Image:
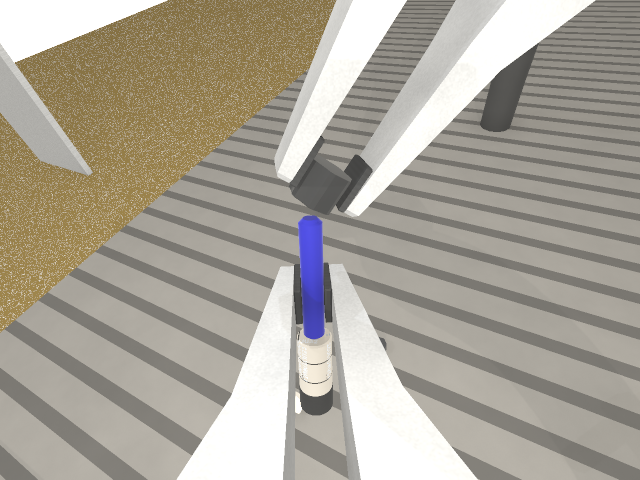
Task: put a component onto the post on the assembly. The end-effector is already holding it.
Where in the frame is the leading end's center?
(309, 200)
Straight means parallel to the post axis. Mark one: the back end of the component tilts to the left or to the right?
right
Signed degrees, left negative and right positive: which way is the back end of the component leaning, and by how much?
+34°
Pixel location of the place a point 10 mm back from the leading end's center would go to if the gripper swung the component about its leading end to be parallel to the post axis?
(308, 171)
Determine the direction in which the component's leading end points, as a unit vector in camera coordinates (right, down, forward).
[-0.53, 0.77, 0.34]
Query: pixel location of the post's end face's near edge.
(310, 220)
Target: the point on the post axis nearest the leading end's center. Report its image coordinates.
(309, 204)
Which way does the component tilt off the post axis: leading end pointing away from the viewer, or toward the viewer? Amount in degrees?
2° away
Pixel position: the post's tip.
(310, 217)
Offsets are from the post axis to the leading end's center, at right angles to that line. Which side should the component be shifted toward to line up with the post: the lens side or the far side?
the lens side
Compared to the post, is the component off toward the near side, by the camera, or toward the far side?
Toward the far side, 5 mm.
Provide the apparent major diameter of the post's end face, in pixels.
15
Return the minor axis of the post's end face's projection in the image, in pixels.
5
